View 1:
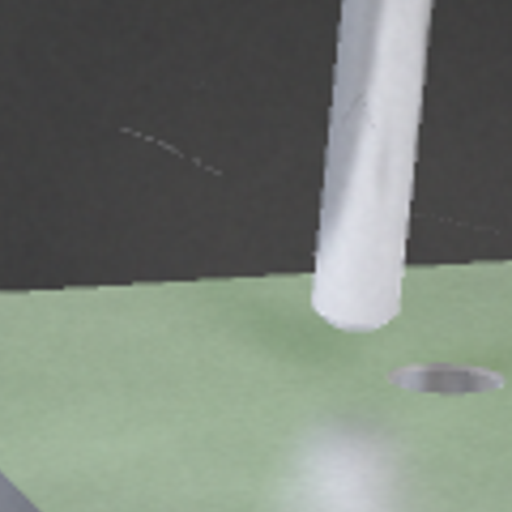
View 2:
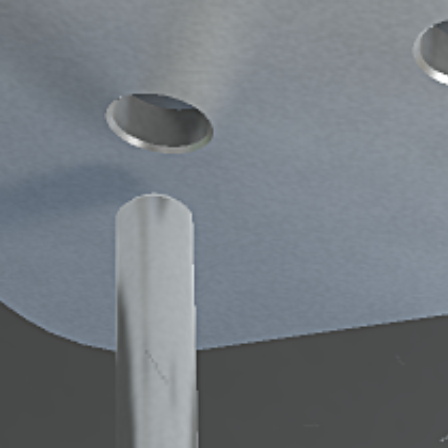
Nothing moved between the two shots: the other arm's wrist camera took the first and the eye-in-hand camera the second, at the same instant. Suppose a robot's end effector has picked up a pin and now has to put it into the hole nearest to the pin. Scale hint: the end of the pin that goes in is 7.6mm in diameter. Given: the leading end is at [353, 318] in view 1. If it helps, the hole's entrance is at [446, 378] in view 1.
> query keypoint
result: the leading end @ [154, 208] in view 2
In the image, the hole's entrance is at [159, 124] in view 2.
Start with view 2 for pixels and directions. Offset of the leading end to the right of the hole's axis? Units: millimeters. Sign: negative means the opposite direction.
1
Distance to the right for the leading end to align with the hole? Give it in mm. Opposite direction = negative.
-1
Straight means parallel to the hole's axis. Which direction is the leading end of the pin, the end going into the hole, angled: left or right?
left
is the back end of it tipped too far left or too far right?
right
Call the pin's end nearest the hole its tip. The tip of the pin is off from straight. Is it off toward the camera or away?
away
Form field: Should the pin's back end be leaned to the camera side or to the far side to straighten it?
The back end should be leaned 7.4° to the far side.
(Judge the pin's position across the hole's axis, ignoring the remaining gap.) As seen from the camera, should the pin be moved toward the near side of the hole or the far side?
near
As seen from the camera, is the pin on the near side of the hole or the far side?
far
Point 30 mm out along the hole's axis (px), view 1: [456, 37]
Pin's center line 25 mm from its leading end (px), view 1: [382, 49]
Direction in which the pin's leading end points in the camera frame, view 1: [-0.10, 0.95, 0.30]
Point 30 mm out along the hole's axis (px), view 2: [109, 405]
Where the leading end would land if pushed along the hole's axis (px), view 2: [161, 168]
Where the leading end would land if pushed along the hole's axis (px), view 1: [352, 371]
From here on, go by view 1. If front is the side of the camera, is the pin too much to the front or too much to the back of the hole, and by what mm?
Too much to the back, 2 mm.
